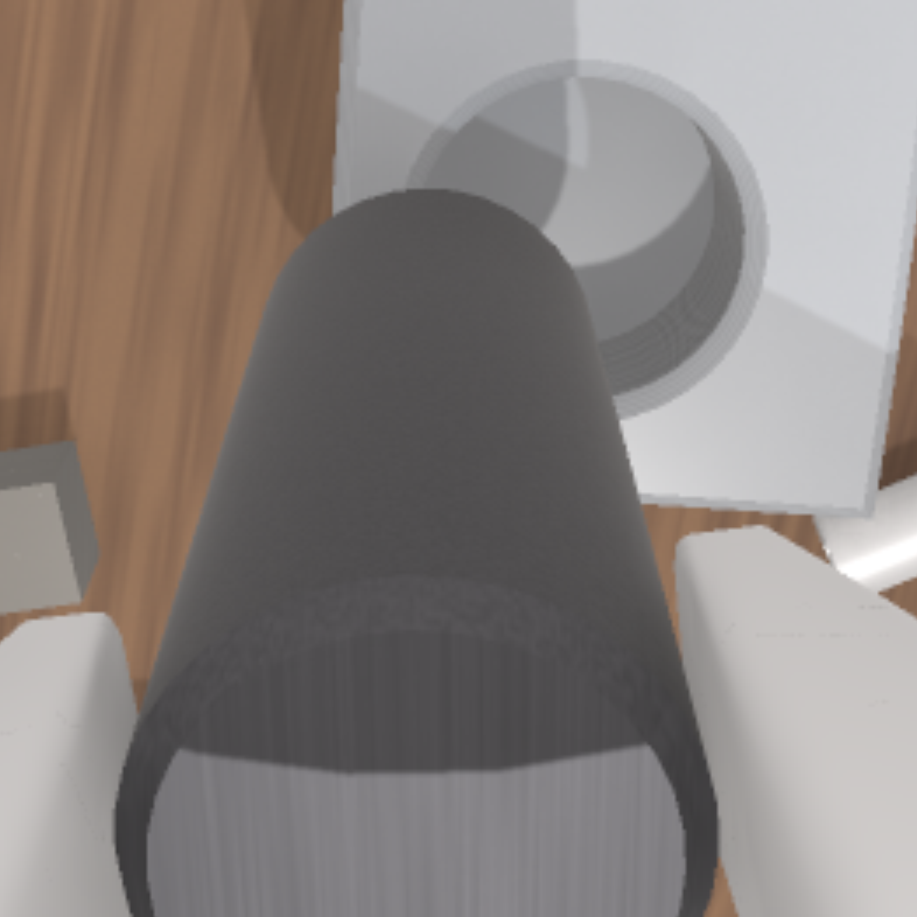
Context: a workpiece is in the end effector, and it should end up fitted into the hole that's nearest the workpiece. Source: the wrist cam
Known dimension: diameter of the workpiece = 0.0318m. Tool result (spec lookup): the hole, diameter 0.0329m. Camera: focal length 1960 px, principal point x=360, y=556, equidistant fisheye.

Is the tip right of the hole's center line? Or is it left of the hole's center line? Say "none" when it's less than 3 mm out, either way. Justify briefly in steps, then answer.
Tip at x=427, y=346, hole at x=582, y=246
Gap along the axis ≈ 6.4 mm
Pushed straight in, it lands at x=426, y=328
Its miss has a component of 154.4 px left
Scale that way ≈ 10.17 px/mm
Offset = 154.4 / 10.17 = 15.2 mm
So: Left
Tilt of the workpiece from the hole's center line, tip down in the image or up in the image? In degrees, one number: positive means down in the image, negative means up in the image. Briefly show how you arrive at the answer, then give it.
Tip at x=427, y=346
50 mm back along its center line: x=423, y=545
If it were straight, that would be at x=433, y=537
The difference has a component of 8.1 px down in the image
At about 12.99 px/mm, that's 8.1 / 12.99 = 0.6 mm
Its rear end leans asin(0.6 / 50) = 1° that way, so its tip points up in the image
So: -1
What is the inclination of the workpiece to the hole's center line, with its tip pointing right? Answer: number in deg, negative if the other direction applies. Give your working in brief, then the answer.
Tip at x=427, y=346
50 mm back along its center line: x=423, y=545
If it were straight, that would be at x=433, y=537
The difference has a component of 10.0 px left
At about 13.96 px/mm, that's 10.0 / 13.96 = 0.7 mm
Its rear end leans asin(0.7 / 50) = 1° that way, so its tip points right
So: 1
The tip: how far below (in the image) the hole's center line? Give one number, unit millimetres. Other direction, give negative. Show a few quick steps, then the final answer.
Tip at x=427, y=346, hole at x=582, y=246
Gap along the axis ≈ 6.4 mm
Pushed straight in, it lands at x=426, y=328
Its miss has a component of 84.6 px down in the image
Scale that way ≈ 9.86 px/mm
Offset = 84.6 / 9.86 = 8.6 mm
So: 8.6
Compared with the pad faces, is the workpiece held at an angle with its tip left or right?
Right
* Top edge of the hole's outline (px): x=587, y=80
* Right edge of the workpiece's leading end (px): x=571, y=348
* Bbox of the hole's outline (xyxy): [415, 80, 747, 405]
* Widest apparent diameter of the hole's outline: 333 px
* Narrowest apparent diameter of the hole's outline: 322 px
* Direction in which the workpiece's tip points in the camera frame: [0.04, -0.39, 0.92]
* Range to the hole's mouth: 19.3 cm
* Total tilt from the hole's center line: 1 degree
